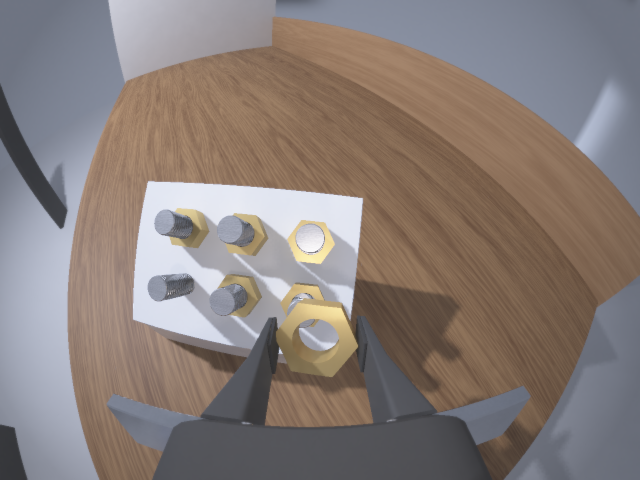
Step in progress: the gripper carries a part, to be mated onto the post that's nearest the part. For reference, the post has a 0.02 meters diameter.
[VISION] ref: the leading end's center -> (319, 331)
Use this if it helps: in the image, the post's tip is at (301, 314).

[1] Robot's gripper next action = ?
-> Tilt the part's rear end 7 degrees right, pivoting on its leading end. Move the part 10.9 mm left. Then guide it straight on.
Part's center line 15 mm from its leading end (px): (315, 340)
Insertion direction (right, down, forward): [-0.02, 0.08, 1.00]
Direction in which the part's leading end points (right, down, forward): [0.10, 0.10, 0.99]
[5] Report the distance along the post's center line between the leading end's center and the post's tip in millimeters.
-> Hard to tell when looking along the axis: about 31 to 49 mm. A look from the side would help.
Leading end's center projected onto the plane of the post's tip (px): (318, 314)
